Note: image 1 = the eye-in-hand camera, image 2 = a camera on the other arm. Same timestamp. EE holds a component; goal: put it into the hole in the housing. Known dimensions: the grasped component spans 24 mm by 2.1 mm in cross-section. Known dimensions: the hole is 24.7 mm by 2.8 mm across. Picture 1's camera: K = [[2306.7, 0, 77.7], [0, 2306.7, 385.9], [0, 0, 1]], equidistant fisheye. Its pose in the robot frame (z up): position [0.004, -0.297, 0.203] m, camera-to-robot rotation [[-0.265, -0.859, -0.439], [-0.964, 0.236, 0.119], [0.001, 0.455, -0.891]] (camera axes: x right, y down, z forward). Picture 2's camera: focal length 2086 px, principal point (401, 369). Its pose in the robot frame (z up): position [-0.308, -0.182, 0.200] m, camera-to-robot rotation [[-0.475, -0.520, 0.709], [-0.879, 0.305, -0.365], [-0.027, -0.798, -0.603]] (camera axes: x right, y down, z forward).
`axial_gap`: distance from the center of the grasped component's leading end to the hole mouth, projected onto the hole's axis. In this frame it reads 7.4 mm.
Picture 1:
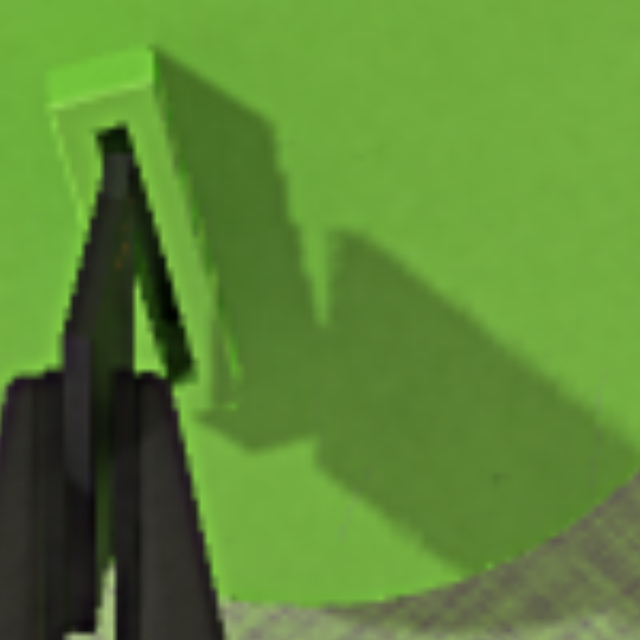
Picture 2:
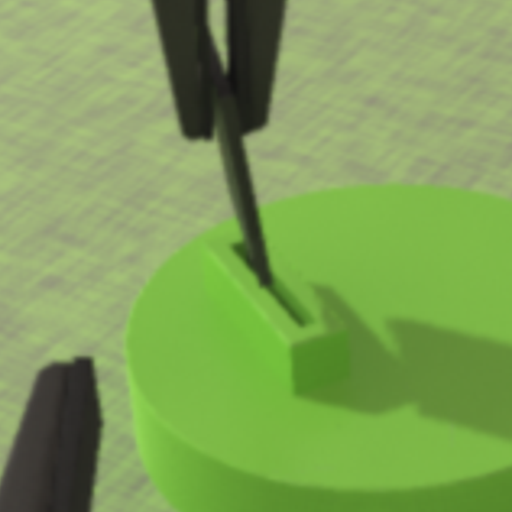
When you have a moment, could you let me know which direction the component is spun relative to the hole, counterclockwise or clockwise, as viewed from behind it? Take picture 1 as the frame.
Clockwise

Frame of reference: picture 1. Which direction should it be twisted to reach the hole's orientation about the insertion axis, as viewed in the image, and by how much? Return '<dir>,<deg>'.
counterclockwise,15

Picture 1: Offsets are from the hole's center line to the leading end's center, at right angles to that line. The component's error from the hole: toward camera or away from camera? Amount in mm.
Toward camera, 1 mm.

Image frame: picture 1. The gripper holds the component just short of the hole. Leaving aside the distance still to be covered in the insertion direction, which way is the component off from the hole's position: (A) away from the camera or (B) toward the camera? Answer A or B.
B

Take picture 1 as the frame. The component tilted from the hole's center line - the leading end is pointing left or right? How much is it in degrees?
right, 6°

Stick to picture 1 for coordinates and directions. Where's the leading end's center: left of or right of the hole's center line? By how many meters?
left, 0.002 m

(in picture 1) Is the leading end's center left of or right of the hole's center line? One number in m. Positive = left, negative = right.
0.002
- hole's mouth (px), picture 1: (148, 260)
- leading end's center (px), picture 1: (121, 287)
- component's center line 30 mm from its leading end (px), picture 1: (82, 477)
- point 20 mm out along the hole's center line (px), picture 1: (155, 366)
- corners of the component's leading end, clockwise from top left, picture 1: (107, 151), (134, 152), (135, 416), (110, 415)
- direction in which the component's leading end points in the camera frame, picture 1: [0.11, -0.48, 0.87]
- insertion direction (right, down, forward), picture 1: [0.00, -0.45, 0.89]
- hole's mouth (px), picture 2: (271, 282)
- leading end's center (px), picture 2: (251, 240)
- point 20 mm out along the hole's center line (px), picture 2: (262, 166)
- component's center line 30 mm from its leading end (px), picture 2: (213, 64)
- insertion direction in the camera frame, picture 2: [0.03, 0.80, 0.60]
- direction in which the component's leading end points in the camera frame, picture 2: [0.13, 0.76, 0.64]
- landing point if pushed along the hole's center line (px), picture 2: (255, 282)
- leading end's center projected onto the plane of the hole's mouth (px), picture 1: (120, 251)

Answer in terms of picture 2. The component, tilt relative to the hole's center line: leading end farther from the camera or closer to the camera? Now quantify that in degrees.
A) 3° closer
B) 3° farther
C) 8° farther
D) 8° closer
B

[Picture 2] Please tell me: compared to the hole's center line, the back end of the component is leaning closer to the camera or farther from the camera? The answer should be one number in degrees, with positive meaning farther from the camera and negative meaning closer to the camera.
-3

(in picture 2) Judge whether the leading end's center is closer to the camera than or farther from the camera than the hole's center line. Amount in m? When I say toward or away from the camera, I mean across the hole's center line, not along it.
0.000 m
